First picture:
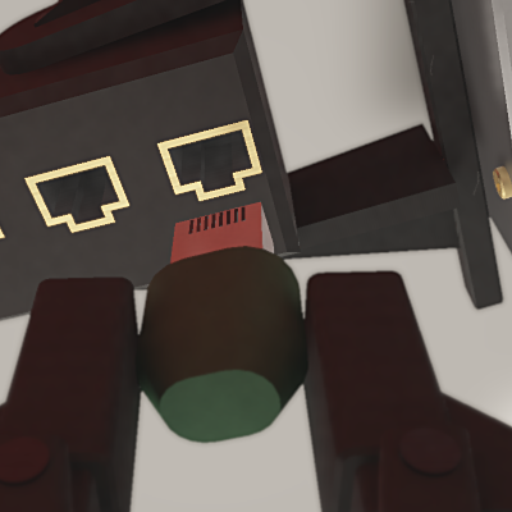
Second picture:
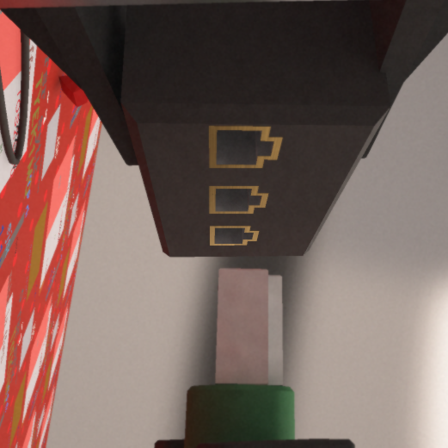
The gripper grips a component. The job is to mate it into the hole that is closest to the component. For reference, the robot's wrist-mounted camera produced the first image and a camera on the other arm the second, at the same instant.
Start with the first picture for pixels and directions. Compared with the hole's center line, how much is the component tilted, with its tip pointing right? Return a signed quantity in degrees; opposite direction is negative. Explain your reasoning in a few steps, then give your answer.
Tip at (224, 232)
30 mm back along its center line: (220, 383)
If it were straight, that would be at (228, 391)
The difference has a component of 8.1 px left
At about 9.73 px/mm, that's 8.1 / 9.73 = 0.8 mm
Its back end leans asin(0.8 / 30) = 2° that way, so its tip points right
Answer: 2

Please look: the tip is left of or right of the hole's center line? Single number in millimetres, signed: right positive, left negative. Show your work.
Tip at (224, 232), hole at (210, 158)
Gap along the axis ≈ 22.0 mm
Pushed straight in, it lands at (222, 155)
Its miss has a component of 12.5 px right
Scale that way ≈ 6.46 px/mm
Offset = 12.5 / 6.46 = 1.9 mm
Answer: 1.9

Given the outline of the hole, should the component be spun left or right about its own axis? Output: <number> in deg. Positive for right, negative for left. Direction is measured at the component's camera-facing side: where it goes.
1

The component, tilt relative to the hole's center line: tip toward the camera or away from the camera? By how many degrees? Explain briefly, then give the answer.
Tip at (224, 232)
30 mm back along its center line: (220, 383)
If it were straight, that would be at (228, 391)
The difference has a component of 7.0 px toward the camera
At about 7.04 px/mm, that's 7.0 / 7.04 = 1.0 mm
Its back end leans asin(1.0 / 30) = 2° that way, so its tip points away from the camera
Answer: 2° away

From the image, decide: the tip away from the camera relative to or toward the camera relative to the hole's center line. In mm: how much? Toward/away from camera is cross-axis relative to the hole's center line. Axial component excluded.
0.5 mm toward
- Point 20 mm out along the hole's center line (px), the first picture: (210, 227)
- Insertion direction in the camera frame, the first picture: [0.00, -0.62, 0.79]
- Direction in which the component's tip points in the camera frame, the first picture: [0.03, -0.59, 0.81]
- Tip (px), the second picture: (242, 278)
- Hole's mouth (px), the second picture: (237, 148)
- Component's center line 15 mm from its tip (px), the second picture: (240, 387)
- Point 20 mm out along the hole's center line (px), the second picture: (240, 268)
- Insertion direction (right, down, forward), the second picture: [-0.04, -0.93, 0.35]
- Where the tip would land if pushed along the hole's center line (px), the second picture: (238, 142)
